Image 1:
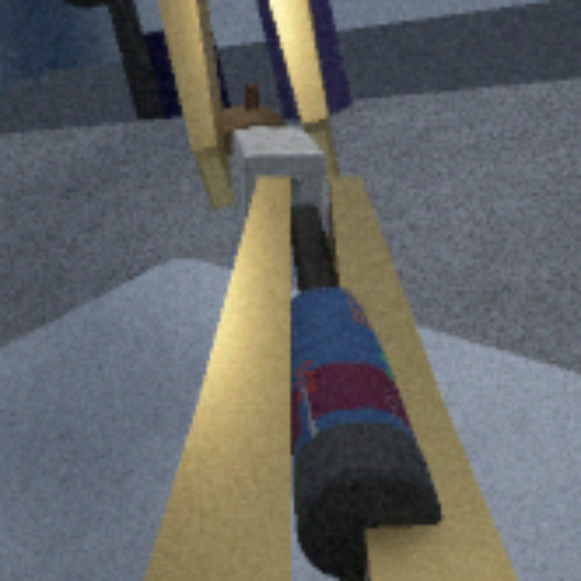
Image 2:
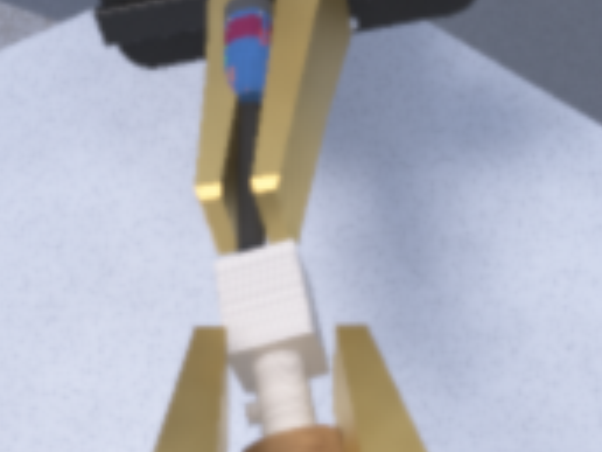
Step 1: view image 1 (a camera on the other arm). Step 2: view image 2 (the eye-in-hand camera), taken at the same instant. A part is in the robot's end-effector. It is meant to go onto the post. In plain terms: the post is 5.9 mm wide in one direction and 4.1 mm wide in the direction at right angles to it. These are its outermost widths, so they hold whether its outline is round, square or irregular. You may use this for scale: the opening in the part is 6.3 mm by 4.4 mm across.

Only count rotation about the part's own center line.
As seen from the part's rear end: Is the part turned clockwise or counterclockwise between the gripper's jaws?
counterclockwise
